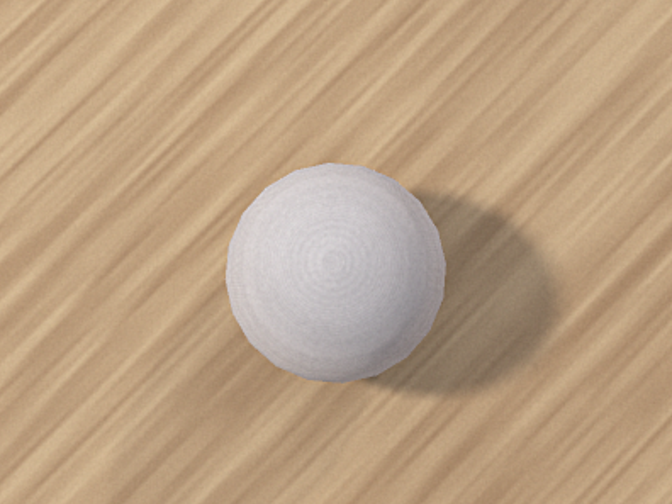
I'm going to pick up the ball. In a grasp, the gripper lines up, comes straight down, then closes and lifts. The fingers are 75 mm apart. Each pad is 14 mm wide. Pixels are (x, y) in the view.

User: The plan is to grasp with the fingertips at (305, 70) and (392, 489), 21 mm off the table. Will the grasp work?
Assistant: Yes.
